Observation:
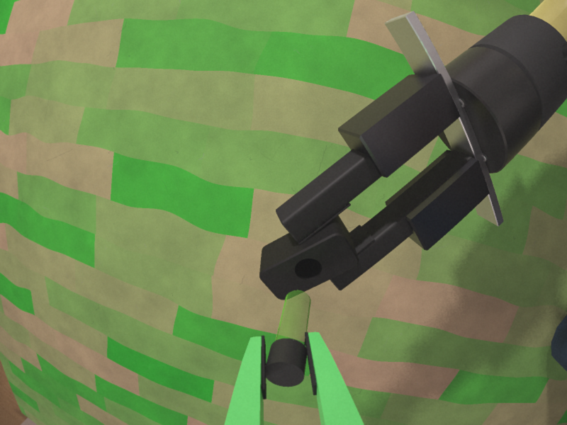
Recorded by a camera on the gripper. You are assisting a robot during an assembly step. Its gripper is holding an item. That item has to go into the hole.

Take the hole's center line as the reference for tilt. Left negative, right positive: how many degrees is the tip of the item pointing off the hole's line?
8°
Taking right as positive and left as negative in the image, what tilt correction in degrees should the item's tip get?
-8°
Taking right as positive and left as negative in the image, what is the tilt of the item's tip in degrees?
8°
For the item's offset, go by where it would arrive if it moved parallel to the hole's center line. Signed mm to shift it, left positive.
-5.5 mm
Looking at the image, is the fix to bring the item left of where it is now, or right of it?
The fix is to bring it right.
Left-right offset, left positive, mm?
5.5 mm
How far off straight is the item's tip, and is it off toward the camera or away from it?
7°, away from the camera
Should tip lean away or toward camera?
toward
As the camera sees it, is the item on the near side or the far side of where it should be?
the far side
